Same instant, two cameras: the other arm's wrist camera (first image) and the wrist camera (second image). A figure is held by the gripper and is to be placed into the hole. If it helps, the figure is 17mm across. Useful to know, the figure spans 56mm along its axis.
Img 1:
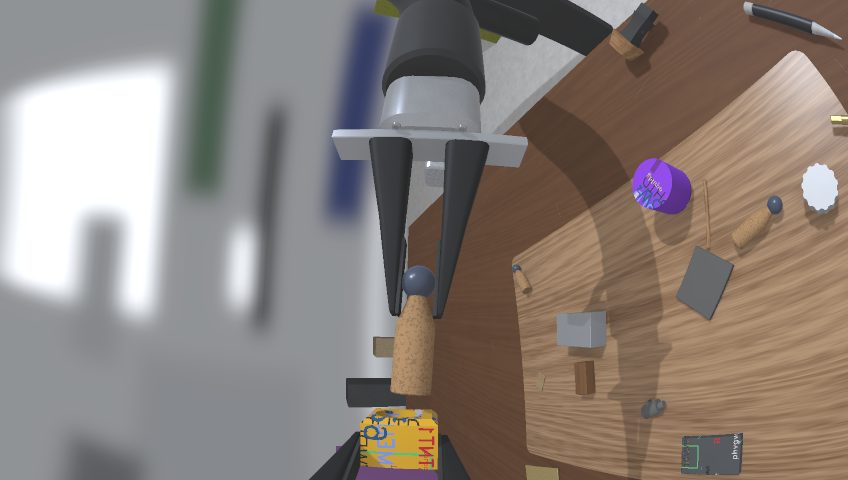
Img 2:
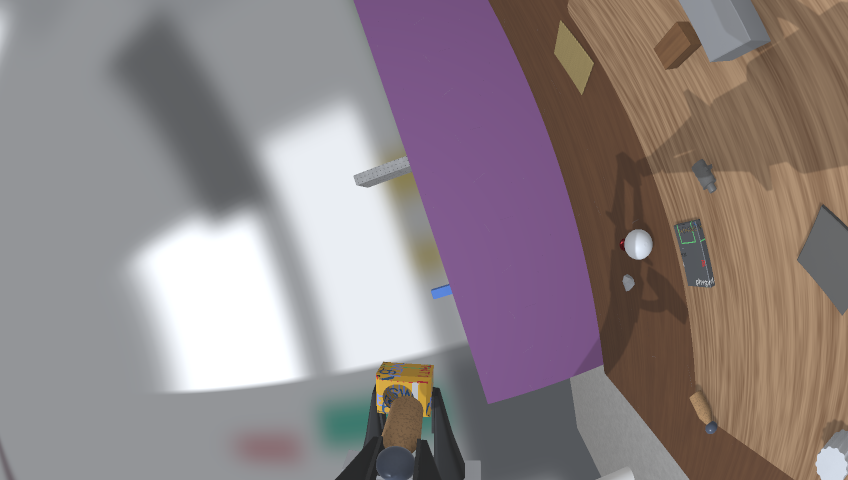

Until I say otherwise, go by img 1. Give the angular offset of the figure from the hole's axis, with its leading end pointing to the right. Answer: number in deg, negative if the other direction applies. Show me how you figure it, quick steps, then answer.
Leading end at (410, 393)
50 mm back along its center line: (419, 280)
If it were straight, that would be at (411, 278)
The difference has a component of 7.2 px to the right
At about 2.26 px/mm, that's 7.2 / 2.26 = 3.2 mm
Its tail end leans asin(3.2 / 50) = 4° that way, so its leading end points to the left
Answer: -4

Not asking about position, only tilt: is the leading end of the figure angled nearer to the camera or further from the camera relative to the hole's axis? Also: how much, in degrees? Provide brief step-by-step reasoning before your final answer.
If it were straight, the figure would be seen about 82° from end-on
It's seen about 84° from end-on
Its tail end leans 84 - 82 = 2° further from the camera, so its leading end points nearer to the camera
Answer: 2 degrees nearer

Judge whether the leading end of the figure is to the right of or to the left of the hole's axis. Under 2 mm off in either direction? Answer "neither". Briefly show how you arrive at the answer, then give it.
Leading end at (410, 393), hole at (396, 413)
Gap along the axis ≈ 9.4 mm
Pushed straight in, it lands at (410, 414)
Its miss has a component of 14.3 px to the right
Scale that way ≈ 2.38 px/mm
Offset = 14.3 / 2.38 = 6.0 mm
Answer: Right
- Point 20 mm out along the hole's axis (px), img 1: (396, 368)
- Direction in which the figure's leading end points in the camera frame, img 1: [-0.07, 0.93, -0.37]
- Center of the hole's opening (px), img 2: (398, 398)
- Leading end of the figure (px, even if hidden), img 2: (406, 409)
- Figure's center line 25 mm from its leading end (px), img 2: (402, 434)
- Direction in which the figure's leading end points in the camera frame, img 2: [0.04, 0.05, 1.00]
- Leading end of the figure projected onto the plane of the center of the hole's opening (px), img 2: (409, 401)
